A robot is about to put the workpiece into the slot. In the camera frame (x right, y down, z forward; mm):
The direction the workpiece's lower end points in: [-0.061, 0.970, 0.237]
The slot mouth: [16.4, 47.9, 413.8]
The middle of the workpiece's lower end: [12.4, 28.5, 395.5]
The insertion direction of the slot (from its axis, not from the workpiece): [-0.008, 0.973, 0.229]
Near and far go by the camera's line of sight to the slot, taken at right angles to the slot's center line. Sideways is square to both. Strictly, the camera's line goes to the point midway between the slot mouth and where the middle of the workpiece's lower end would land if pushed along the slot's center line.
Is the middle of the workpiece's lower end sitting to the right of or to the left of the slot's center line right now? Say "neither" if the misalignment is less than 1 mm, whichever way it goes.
Left

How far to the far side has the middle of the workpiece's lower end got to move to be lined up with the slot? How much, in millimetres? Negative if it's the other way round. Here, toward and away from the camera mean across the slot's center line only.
13.5

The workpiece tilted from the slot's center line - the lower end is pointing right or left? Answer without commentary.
Left
